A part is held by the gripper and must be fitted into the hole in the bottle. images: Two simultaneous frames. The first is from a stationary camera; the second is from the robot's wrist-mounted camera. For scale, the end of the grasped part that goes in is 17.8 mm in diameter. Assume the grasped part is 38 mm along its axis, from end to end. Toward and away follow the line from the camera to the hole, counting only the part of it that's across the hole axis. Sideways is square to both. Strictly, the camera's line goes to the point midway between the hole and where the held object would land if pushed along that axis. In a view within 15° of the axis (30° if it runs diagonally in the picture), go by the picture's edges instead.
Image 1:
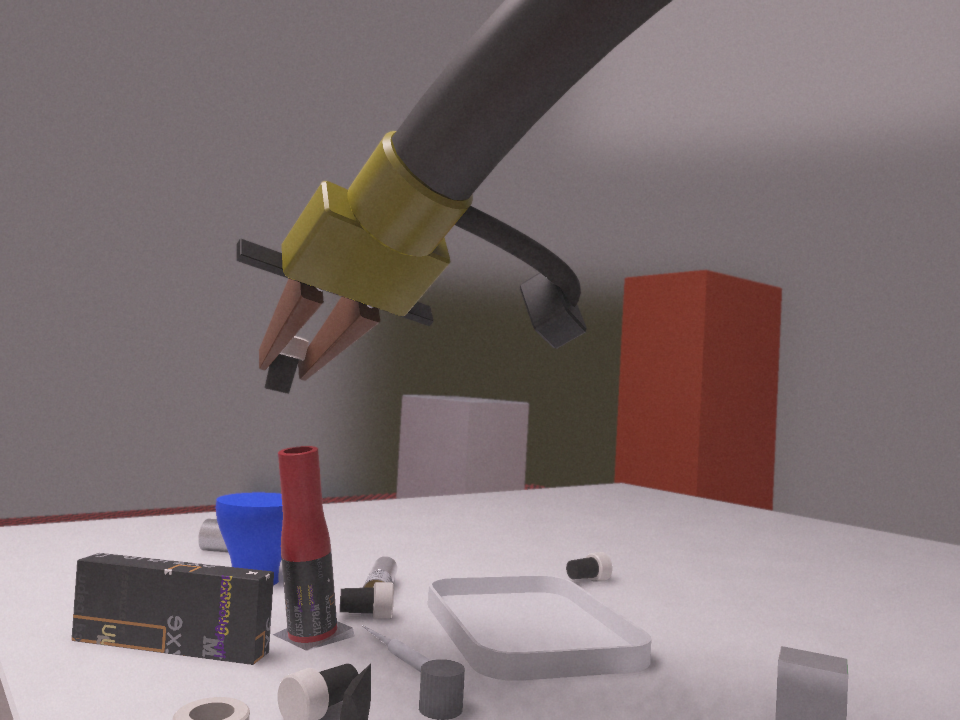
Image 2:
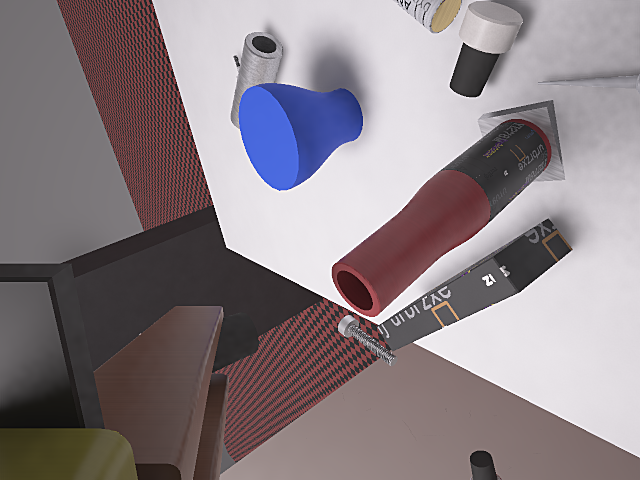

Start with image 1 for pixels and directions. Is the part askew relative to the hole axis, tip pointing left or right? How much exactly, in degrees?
left, 19 degrees
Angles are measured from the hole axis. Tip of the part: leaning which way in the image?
Left
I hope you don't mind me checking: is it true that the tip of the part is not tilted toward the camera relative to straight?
No
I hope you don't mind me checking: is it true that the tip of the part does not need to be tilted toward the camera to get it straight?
Yes
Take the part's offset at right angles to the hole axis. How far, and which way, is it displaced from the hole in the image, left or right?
11 mm left
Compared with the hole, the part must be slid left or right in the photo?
Right
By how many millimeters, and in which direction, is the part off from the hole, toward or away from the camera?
21 mm away from the camera
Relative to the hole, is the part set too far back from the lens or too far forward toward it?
Too far back from the lens, 21 mm.
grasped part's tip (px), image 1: x=276, y=391
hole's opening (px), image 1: x=298, y=450
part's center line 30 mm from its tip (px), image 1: x=288, y=347
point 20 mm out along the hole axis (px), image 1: x=295, y=419
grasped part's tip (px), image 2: x=247, y=332
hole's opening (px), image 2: x=354, y=290
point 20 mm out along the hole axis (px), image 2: x=316, y=323
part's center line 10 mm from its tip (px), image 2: x=223, y=341
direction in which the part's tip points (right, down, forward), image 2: [0.77, -0.22, 0.60]
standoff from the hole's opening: 37 mm
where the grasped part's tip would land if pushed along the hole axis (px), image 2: x=317, y=277
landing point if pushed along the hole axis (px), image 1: x=281, y=445
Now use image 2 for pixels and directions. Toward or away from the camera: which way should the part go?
Toward the camera
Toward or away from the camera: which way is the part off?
Away from the camera
